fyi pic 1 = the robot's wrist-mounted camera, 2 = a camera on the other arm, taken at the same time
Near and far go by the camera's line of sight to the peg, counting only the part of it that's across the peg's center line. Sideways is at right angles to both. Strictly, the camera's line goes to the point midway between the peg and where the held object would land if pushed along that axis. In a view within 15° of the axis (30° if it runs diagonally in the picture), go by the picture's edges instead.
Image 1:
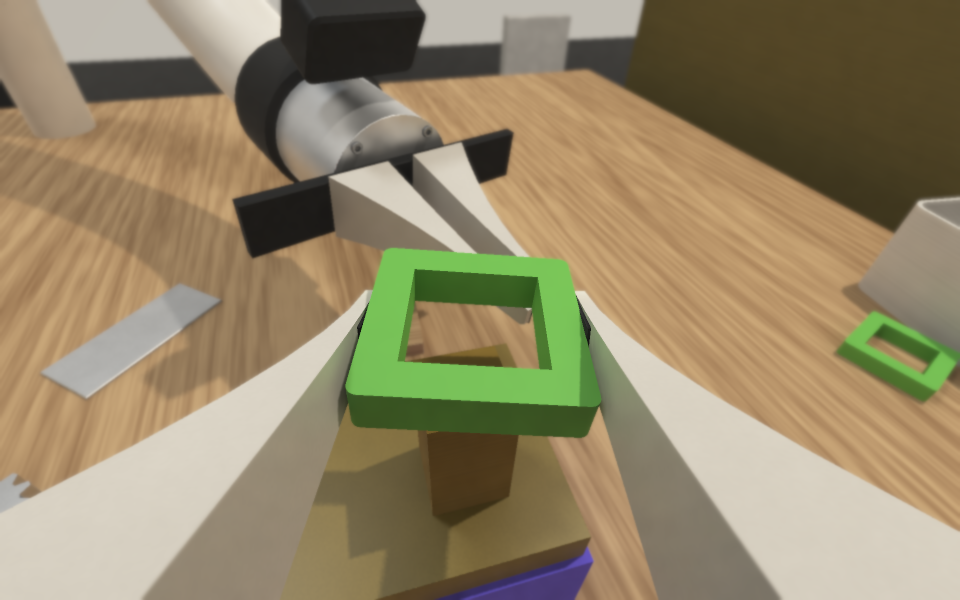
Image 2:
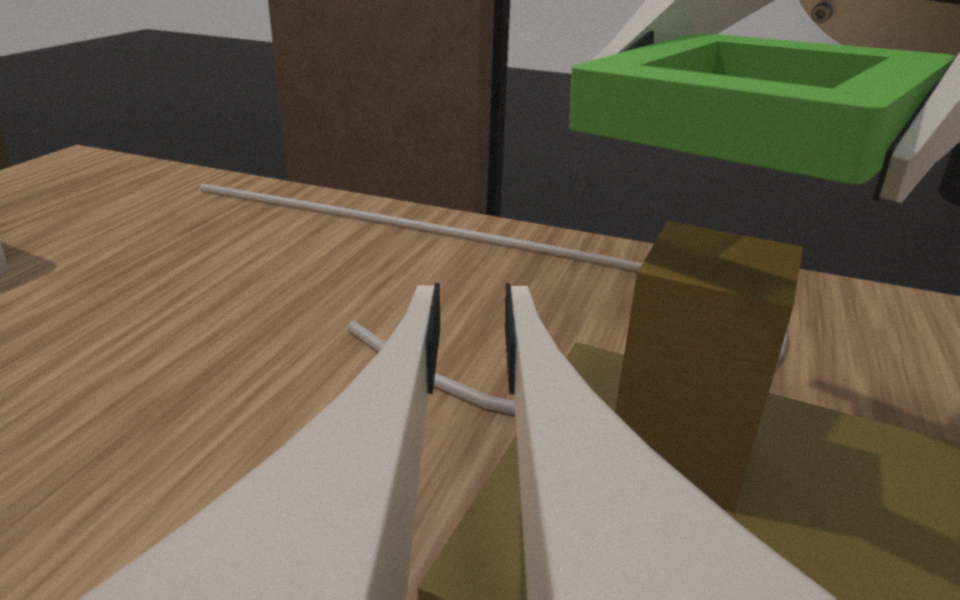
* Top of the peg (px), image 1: (463, 385)
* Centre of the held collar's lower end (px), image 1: (472, 346)
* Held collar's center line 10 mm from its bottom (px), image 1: (476, 314)
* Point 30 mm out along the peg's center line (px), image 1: (465, 303)
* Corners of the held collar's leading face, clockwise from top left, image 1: (387, 278), (559, 289), (590, 439), (348, 427)
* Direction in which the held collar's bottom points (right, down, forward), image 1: [-0.08, 0.77, 0.64]
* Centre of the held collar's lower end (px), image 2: (755, 122)
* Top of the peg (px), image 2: (723, 258)
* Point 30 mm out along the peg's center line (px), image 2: (761, 87)
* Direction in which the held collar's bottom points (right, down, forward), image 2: [0.02, 0.88, 0.48]
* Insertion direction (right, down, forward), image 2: [-0.03, 0.87, 0.49]
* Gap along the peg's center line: 22.7 mm
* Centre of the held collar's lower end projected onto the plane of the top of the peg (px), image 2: (728, 243)
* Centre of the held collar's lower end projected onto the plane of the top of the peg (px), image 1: (470, 406)
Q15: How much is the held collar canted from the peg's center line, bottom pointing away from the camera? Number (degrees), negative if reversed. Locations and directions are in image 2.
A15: 0.0
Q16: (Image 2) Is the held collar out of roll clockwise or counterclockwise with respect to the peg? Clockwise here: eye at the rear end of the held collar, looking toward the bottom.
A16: Clockwise
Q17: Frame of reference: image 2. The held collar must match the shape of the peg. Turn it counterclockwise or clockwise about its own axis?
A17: Counterclockwise
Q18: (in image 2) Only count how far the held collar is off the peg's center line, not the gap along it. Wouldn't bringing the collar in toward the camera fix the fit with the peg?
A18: Yes
